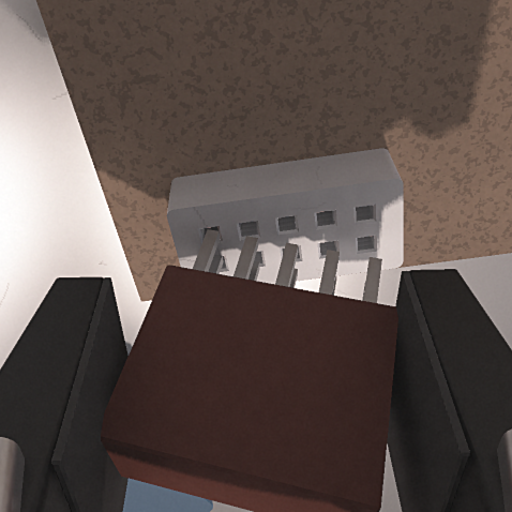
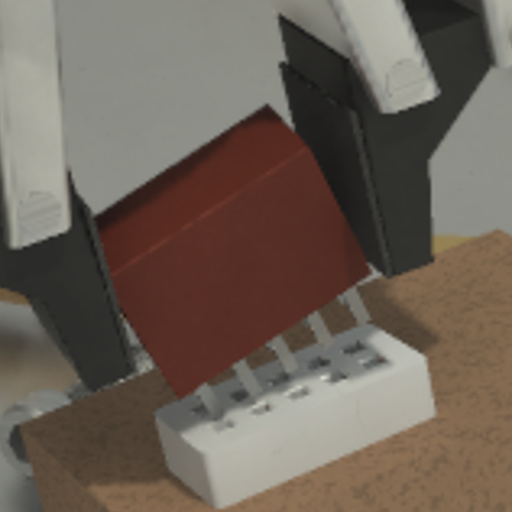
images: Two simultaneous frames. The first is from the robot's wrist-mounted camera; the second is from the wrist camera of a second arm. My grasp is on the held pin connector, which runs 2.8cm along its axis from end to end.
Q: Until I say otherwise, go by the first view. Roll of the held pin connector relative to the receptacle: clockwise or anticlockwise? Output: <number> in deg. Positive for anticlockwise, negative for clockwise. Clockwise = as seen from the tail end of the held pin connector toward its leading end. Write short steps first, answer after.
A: Across its leading end, its midline runs from (210, 245) to (379, 274)
Matched to the receptacle, that would run from (211, 251) to (379, 268)
So it's rolled about 7° clockwise
=> -7
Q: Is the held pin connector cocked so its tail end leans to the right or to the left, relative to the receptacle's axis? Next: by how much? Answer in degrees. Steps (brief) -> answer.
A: Leading end at (292, 259)
20 mm back along its center line: (254, 411)
If it were straight, that would be at (311, 392)
The difference has a component of 61.0 px to the left
At about 9.84 px/mm, that's 61.0 / 9.84 = 6.2 mm
Its tail end leans asin(6.2 / 20) = 18° that way, so its leading end points to the right
=> 18° left
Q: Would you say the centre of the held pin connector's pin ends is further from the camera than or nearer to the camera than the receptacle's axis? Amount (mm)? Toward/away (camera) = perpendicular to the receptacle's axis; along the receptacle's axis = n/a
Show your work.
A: The first view: leading end at (292, 259), receptacle at (289, 240)
The second view: leading end at (282, 355), receptacle at (288, 385)
Let g be the gap along the axis, d the offset away from the first view's camera, and s the offset to the right in the first view
s ≈ 0.0 mm
In the first view it looks 2.5 mm out along the axis: 0.63 g + 0.78 d = 2.5
In the second view it looks 3.6 mm out along the axis: 0.9 g - 0.41 d + 0.16 s = 3.6
Solving: g = 4.0 mm, d = 0.0 mm
=> 0.0 mm
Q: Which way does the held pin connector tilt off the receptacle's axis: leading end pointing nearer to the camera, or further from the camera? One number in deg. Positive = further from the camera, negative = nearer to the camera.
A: -11
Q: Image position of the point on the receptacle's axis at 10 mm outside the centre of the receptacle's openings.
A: (296, 293)
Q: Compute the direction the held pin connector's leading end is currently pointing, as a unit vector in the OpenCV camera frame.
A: [0.25, -0.72, 0.65]
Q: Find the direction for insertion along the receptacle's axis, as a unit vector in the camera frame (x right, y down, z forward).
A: [-0.04, -0.56, 0.83]
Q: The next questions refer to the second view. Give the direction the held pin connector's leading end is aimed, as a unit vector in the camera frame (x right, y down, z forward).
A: [0.40, 0.64, 0.66]
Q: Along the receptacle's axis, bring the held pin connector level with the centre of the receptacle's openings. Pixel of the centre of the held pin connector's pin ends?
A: (288, 385)
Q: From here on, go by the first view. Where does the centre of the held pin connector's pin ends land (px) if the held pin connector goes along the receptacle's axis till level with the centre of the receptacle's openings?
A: (289, 239)
